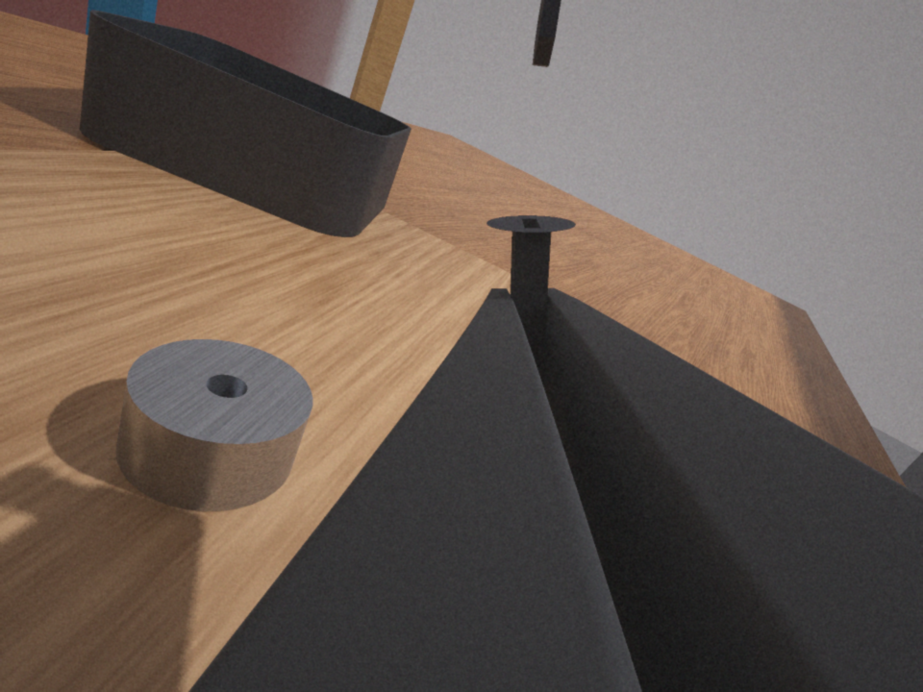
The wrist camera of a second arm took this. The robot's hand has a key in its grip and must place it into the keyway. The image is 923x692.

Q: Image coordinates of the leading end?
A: (540, 65)

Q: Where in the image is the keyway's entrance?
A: (530, 223)

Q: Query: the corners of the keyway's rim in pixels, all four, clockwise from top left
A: (521, 218), (536, 218), (540, 228), (524, 228)

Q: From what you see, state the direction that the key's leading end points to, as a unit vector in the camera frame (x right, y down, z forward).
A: [-0.11, 0.91, 0.40]

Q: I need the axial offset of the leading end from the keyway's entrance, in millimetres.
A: 21.8 mm

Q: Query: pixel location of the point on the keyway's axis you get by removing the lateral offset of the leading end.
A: (537, 67)

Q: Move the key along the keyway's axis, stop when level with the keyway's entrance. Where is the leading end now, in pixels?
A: (533, 226)

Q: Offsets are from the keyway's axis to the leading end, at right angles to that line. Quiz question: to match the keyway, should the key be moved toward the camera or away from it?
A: Away from it

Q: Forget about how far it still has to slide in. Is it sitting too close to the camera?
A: Yes

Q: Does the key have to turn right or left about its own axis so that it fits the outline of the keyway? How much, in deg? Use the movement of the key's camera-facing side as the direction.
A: right, 0.5°

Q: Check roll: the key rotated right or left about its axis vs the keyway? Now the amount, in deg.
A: left, 0.5°

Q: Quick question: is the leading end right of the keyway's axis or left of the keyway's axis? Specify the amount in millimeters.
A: right, 0.4 mm

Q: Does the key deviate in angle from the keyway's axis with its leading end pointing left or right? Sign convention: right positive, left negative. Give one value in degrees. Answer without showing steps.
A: -6.7
